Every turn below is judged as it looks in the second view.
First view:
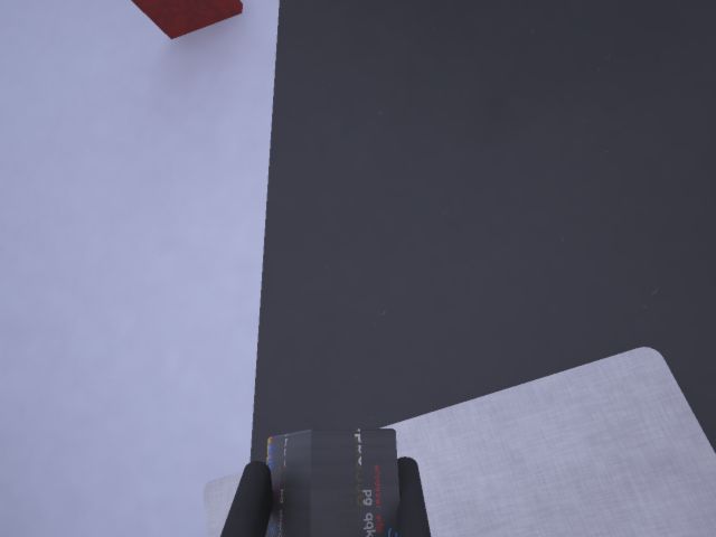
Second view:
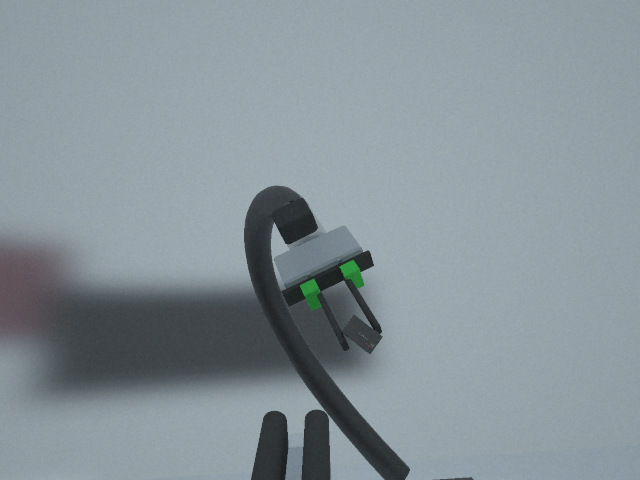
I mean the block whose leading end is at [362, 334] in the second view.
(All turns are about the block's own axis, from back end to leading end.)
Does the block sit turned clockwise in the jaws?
No
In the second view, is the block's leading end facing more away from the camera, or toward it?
Toward
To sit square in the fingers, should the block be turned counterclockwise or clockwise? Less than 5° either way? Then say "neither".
Clockwise
